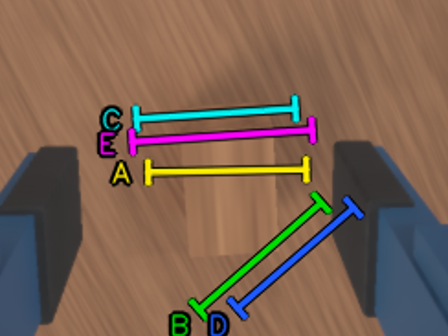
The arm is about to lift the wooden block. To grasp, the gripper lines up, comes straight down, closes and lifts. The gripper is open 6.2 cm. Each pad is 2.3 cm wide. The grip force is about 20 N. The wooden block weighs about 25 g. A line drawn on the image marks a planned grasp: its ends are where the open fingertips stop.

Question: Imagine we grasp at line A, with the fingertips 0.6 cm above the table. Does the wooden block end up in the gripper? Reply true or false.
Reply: true
